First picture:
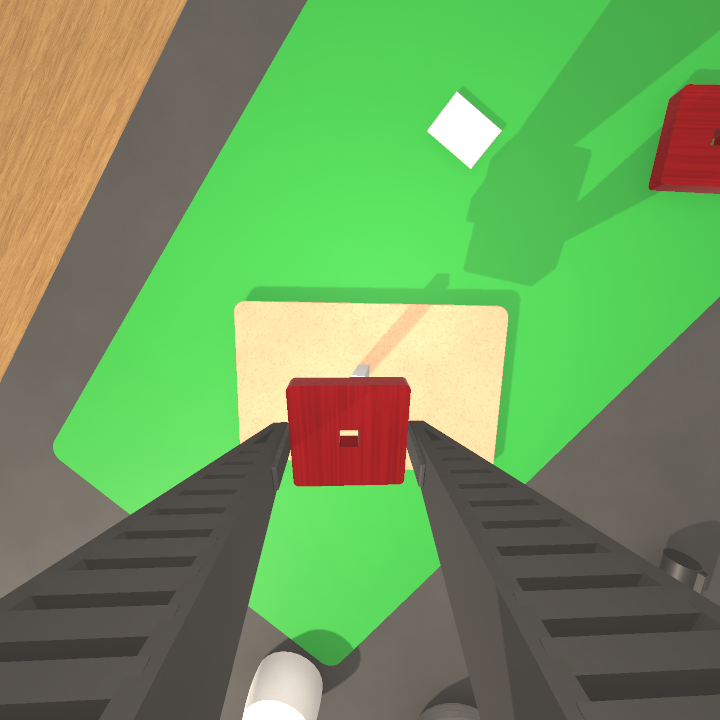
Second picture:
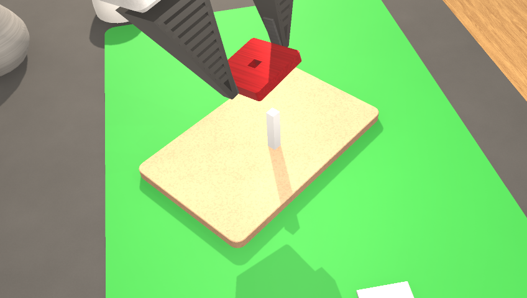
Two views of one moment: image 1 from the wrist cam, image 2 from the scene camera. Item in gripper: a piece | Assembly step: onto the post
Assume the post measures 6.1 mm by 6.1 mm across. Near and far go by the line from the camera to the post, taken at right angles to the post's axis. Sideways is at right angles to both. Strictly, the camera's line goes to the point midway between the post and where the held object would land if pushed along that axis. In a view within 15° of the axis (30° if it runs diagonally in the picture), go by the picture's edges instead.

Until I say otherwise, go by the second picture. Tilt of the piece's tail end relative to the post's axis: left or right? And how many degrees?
Left, 14 degrees
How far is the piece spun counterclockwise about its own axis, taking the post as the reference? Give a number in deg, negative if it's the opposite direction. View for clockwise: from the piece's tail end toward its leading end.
1
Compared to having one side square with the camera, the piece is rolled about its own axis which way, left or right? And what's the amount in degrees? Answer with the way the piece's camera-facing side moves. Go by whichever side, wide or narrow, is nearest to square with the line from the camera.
Right, 36 degrees
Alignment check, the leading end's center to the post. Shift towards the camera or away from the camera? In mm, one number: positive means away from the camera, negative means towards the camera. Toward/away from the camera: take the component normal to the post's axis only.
-7
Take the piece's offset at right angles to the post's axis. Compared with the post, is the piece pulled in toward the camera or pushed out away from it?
Pushed out
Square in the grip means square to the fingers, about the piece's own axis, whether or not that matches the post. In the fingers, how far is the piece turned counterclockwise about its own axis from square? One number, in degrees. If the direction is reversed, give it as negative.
0
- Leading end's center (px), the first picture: [349, 427]
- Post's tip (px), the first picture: [357, 382]
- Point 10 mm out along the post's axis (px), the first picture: [354, 387]
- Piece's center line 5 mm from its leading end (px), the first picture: [349, 435]
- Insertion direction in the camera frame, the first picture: [0.11, -0.15, 0.98]
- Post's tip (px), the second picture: [272, 112]
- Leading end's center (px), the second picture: [257, 72]
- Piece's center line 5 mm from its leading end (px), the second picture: [255, 66]
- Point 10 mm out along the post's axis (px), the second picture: [272, 100]
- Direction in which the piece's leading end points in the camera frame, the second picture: [0.28, 0.67, 0.69]
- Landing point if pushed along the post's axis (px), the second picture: [260, 105]
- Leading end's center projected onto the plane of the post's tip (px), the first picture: [357, 405]
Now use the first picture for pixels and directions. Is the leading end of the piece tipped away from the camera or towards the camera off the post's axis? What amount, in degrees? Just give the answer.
Towards, 7 degrees
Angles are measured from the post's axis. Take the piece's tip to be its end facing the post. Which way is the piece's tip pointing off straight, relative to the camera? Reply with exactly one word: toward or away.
toward
